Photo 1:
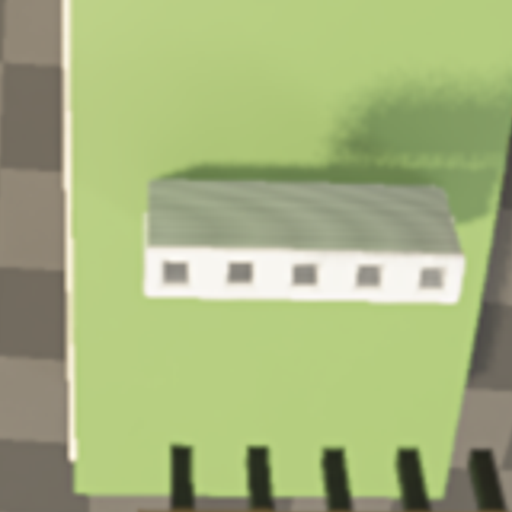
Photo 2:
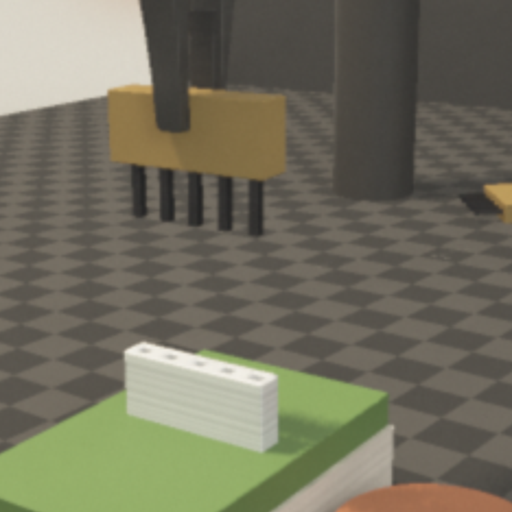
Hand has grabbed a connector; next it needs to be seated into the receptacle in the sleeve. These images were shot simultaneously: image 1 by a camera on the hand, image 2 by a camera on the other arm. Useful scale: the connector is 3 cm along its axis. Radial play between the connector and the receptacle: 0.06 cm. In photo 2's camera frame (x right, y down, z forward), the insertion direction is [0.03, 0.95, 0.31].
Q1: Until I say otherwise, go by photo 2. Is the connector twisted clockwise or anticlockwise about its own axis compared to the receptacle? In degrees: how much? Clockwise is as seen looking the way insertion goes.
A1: 0°
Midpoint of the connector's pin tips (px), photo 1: x=332, y=454
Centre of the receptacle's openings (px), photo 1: x=306, y=276
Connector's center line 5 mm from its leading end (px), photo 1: x=336, y=486
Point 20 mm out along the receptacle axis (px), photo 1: x=320, y=377
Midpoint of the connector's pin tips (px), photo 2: x=196, y=225
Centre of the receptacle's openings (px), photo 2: x=198, y=362
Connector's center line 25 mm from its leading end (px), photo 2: x=193, y=114
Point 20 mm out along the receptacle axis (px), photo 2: x=197, y=280
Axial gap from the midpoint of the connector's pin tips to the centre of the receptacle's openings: 33.1 mm
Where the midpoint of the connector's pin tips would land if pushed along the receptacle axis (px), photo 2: x=198, y=362
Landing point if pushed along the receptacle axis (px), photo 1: x=306, y=277
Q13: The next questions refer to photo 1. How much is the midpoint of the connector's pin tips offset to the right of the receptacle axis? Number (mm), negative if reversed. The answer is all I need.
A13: +0.1
